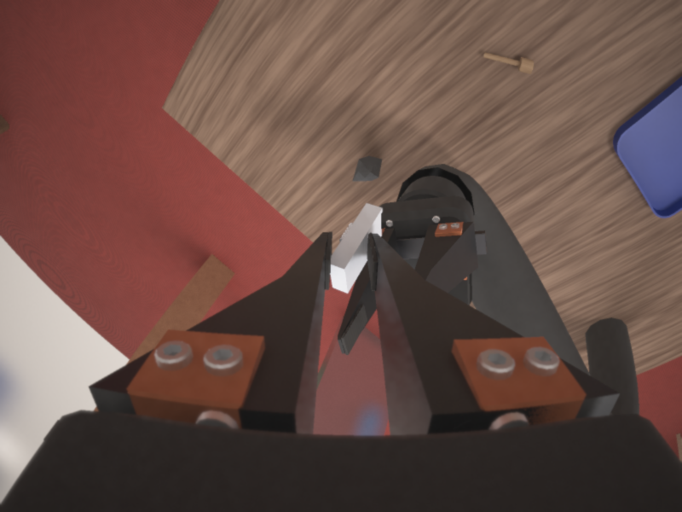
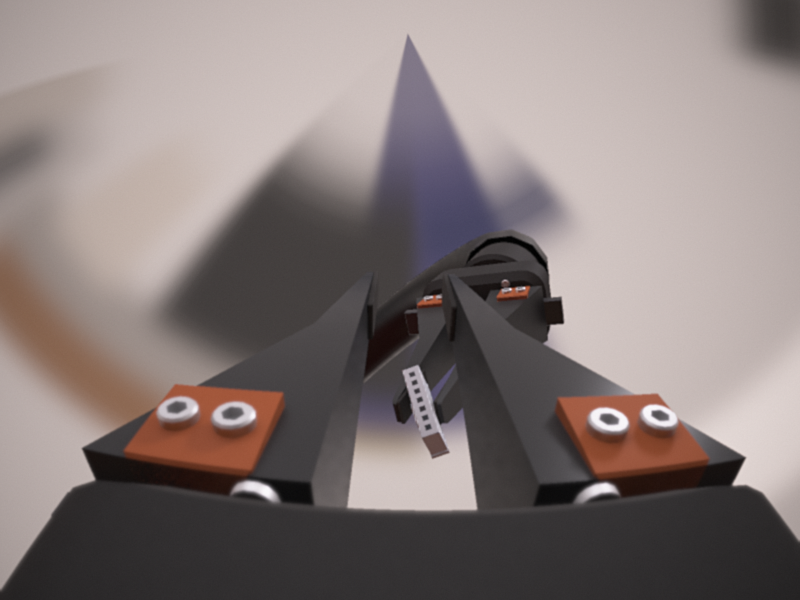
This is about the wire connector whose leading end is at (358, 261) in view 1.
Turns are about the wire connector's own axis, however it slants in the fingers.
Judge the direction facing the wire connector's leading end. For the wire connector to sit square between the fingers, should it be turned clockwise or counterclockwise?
Clockwise
